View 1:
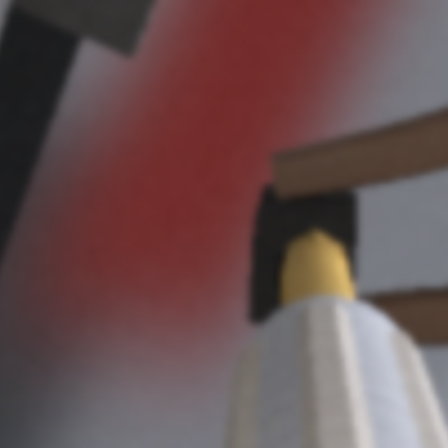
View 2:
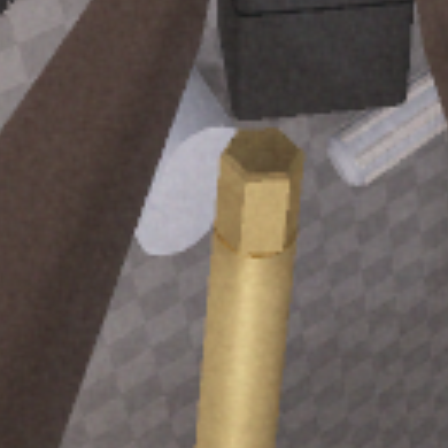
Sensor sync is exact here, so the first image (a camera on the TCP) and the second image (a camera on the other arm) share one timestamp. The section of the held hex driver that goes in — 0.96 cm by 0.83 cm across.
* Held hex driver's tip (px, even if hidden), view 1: [314, 259]
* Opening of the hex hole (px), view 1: [302, 273]
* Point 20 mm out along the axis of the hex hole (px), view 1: [298, 308]
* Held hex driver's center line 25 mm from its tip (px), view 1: [317, 294]
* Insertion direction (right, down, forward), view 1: [-0.01, -0.20, 0.98]
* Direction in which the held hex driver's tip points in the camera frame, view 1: [-0.05, -0.14, 0.99]
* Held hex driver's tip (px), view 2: [263, 150]
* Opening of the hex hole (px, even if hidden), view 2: [308, 59]
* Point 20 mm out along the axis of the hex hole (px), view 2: [302, 203]
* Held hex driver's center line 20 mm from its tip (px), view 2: [249, 296]
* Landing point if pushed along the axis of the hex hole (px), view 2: [265, 74]
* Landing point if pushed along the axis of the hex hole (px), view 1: [315, 244]
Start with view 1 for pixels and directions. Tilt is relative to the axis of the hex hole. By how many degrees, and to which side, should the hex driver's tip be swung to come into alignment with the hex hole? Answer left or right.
2.6 degrees, right
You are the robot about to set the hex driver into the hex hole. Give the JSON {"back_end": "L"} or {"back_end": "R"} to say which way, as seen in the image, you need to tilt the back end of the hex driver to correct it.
{"back_end": "L"}
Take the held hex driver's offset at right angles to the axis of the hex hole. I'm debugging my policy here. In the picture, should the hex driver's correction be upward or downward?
Downward
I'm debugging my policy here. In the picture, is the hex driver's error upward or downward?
Upward
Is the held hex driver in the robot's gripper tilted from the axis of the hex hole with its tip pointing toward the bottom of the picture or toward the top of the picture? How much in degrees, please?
3.5 deg down
